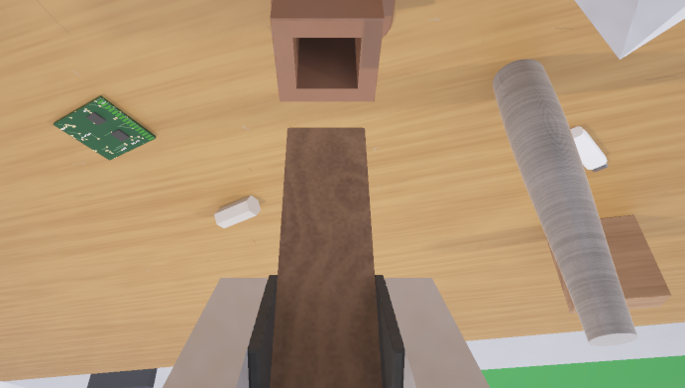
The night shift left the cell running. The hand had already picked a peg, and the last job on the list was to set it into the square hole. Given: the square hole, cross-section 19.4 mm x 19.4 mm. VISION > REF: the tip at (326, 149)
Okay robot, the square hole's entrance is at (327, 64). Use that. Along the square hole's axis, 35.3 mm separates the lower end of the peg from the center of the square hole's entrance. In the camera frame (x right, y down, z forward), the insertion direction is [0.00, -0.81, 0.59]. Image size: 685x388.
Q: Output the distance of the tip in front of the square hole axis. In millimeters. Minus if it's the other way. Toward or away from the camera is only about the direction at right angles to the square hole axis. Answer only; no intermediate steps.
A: 2.9
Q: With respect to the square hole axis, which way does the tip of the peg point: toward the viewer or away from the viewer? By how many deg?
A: Away, 0.1 degrees
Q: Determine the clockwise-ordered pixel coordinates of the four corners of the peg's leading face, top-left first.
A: (292, 127), (360, 127), (356, 168), (295, 168)
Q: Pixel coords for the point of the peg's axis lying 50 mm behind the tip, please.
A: (326, 357)
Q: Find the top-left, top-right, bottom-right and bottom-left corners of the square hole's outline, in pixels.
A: (292, 37), (361, 37), (357, 88), (296, 88)
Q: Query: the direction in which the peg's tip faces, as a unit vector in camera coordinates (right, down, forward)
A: [0.00, -0.81, 0.59]
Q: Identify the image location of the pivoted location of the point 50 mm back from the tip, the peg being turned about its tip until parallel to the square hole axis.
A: (326, 357)
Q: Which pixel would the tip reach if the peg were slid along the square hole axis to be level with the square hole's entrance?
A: (326, 56)
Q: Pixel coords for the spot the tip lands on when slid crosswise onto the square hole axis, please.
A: (327, 156)
